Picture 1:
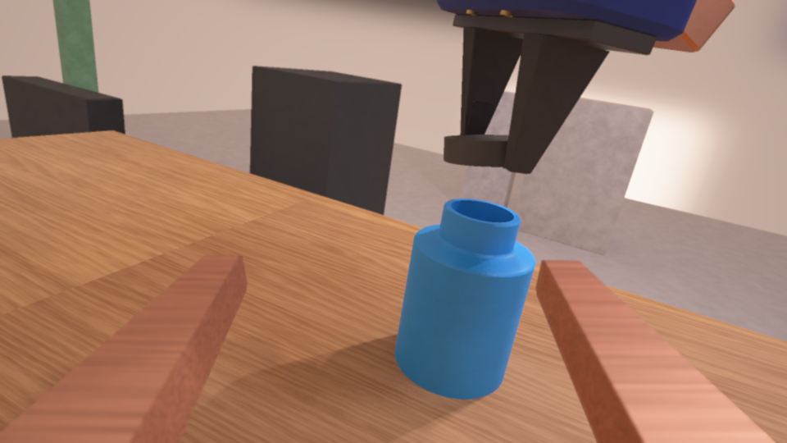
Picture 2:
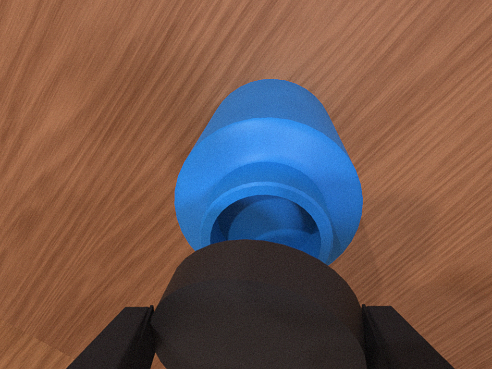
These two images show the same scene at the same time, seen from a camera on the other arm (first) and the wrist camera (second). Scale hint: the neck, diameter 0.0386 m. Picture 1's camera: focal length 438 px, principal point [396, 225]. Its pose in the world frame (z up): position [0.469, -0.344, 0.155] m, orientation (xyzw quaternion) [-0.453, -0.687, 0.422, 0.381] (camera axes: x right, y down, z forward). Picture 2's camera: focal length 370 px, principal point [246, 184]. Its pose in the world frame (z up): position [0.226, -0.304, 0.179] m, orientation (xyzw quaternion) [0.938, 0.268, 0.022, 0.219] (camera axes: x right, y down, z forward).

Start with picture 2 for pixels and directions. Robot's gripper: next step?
Swing the held cap's back end 7° right and 7° towards the camera, pivoting on its leading end. Shift the held cap 2.0 mm towards the camera. Then slide it straight on.
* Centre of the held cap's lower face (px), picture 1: [489, 161]
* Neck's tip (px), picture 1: [482, 210]
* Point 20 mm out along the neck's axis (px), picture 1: [491, 171]
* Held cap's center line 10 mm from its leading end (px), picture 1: [490, 139]
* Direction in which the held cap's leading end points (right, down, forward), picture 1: [0.00, 0.97, 0.26]
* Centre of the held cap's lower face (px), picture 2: [261, 314]
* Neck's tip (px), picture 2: [264, 244]
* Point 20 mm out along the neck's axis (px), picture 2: [262, 292]
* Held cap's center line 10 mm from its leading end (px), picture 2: [253, 354]
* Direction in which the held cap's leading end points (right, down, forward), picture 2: [0.20, -0.51, 0.83]
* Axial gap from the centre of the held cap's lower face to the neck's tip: 25.1 mm
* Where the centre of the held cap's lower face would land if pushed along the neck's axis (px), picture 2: [264, 249]
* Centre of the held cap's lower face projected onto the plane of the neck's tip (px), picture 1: [478, 210]
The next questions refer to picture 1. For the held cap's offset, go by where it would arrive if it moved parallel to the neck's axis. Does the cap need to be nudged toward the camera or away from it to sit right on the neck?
Away from it
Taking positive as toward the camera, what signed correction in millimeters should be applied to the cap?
-1.0 mm
